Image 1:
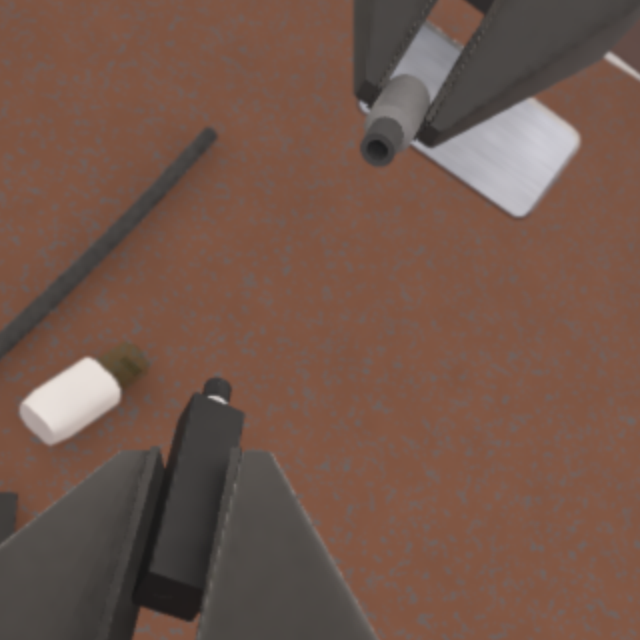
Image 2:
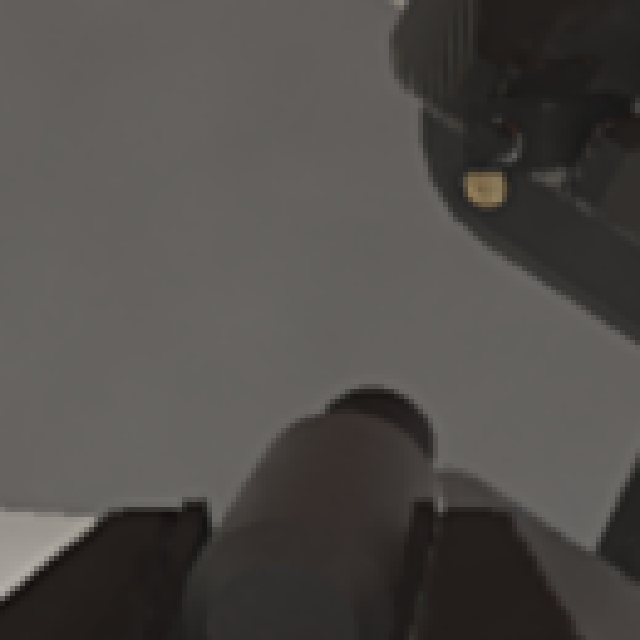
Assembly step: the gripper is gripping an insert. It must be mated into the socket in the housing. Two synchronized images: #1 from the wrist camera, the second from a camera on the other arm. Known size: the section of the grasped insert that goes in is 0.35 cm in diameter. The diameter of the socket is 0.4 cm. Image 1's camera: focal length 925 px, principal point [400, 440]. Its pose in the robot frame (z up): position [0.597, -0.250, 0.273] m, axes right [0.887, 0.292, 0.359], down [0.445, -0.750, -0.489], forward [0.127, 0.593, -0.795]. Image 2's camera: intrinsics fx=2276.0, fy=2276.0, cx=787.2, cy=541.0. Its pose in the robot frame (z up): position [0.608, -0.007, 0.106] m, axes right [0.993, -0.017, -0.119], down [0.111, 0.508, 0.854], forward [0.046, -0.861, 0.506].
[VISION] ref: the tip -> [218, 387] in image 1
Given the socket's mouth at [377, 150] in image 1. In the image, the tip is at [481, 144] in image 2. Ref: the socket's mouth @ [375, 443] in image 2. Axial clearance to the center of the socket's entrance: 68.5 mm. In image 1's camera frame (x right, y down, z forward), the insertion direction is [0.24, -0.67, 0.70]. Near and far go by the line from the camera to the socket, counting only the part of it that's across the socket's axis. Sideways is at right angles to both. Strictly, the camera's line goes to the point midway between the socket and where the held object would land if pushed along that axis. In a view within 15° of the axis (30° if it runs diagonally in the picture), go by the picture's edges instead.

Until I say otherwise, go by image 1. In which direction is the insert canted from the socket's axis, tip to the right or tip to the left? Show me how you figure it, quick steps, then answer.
Tip at [218, 387]
30 mm back along its center line: [177, 570]
If it were straight, that would be at [110, 569]
The difference has a component of 58.1 px to the right
At about 9.77 px/mm, that's 58.1 / 9.77 = 5.9 mm
Its rear end leans asin(5.9 / 30) = 11° that way, so its tip points to the left
=> Left
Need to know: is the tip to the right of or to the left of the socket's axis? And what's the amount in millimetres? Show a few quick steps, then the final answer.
Tip at [218, 387], socket at [377, 150]
Gap along the axis ≈ 68.5 mm
Pushed straight in, it lands at [361, 145]
Its miss has a component of 16.2 px to the left
Scale that way ≈ 5.68 px/mm
Offset = 16.2 / 5.68 = 2.9 mm
=> Left, 2.9 mm
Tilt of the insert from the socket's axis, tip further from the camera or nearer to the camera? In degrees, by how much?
Further, 8°
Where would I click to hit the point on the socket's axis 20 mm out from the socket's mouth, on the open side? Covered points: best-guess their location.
[346, 205]
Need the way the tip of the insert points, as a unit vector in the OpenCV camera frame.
[0.00, -0.67, 0.74]
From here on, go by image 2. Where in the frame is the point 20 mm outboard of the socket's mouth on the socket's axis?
[429, 332]
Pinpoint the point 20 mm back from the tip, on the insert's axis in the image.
[553, 129]
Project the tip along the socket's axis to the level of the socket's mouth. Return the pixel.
[321, 428]
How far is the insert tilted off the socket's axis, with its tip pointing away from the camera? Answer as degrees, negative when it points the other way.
-2
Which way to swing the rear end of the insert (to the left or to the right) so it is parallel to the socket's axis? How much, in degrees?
Left, 14°
